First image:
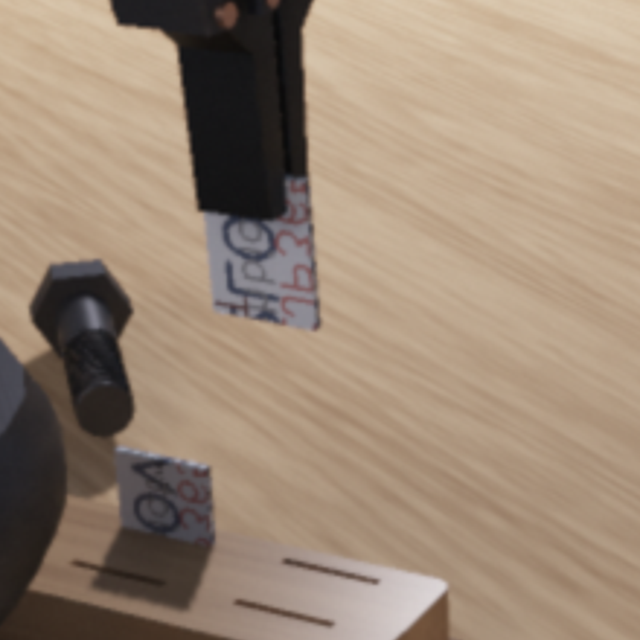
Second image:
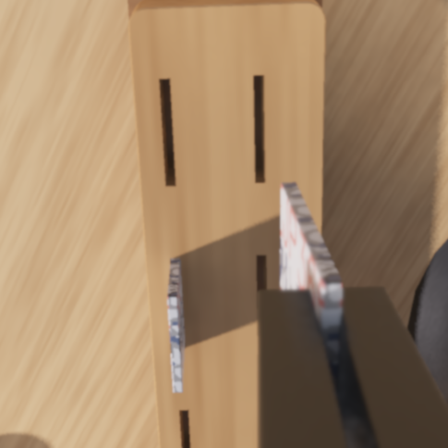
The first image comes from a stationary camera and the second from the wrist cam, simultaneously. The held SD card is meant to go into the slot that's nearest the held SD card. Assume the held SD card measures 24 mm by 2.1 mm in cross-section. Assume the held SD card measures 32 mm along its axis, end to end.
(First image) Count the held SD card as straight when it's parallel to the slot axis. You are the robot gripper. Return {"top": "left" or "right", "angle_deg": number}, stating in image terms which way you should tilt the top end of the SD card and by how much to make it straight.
{"top": "right", "angle_deg": 1.7}
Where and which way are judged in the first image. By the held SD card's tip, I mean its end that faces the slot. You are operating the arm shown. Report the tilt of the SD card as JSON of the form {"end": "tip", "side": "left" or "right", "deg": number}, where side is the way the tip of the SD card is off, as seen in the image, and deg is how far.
{"end": "tip", "side": "right", "deg": 1.7}
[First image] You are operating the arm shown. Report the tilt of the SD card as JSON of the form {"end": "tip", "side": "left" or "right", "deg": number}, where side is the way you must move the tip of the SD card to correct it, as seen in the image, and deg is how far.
{"end": "tip", "side": "left", "deg": 1.7}
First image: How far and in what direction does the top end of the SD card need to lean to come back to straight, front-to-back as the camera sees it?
2.6° away from the camera
